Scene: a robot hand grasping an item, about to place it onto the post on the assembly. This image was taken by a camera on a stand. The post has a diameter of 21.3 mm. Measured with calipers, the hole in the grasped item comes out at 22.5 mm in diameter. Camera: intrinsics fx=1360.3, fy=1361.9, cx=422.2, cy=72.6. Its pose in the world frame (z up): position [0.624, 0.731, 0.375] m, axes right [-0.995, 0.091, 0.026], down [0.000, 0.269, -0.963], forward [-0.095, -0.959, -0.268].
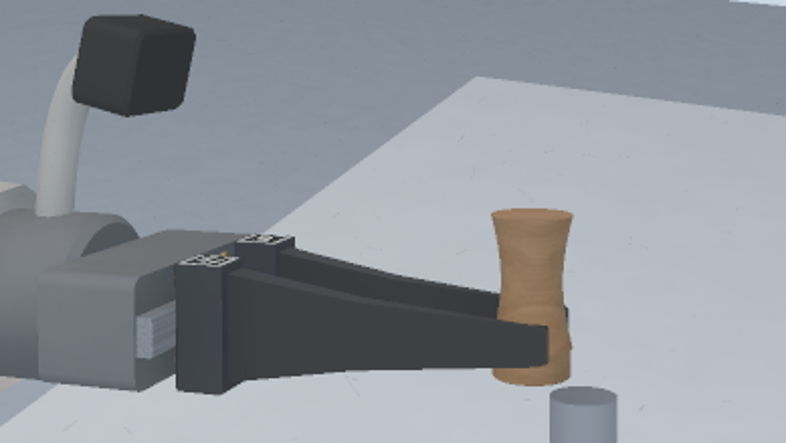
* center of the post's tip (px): [583, 395]
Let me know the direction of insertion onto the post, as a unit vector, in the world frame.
[-0.01, 0.22, -0.98]
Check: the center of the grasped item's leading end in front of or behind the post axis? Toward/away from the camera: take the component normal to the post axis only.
behind
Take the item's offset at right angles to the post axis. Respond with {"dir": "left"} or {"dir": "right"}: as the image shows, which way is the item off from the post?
{"dir": "left"}
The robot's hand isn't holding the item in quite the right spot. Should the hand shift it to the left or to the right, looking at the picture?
It should shift it to the right.
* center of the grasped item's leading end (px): [531, 375]
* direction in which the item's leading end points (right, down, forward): [0.00, 1.00, 0.05]
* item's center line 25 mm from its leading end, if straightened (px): [531, 299]
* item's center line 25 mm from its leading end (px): [531, 299]
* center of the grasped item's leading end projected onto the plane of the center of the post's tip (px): [531, 382]
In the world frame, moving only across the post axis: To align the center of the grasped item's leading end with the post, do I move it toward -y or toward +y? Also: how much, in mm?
16 mm +y
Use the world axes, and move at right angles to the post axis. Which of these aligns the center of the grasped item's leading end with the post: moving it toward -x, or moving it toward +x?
-x
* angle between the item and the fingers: 90 degrees
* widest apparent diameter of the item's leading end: 78 px
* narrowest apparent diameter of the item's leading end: 21 px
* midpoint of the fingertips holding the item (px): [557, 335]
